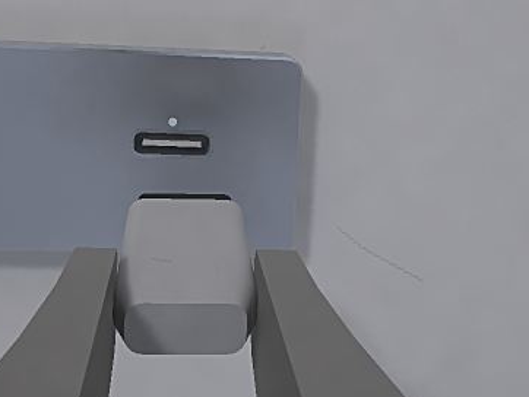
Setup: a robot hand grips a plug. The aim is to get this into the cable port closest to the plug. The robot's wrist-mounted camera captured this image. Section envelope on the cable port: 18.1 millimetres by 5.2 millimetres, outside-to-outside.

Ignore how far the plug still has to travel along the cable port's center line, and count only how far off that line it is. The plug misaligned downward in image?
Yes

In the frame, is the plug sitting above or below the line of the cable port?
Below

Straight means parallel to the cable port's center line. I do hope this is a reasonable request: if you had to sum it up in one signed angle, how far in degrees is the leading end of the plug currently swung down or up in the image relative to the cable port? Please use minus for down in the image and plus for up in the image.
+4°

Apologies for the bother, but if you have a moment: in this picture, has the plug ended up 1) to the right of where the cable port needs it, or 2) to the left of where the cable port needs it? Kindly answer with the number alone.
1
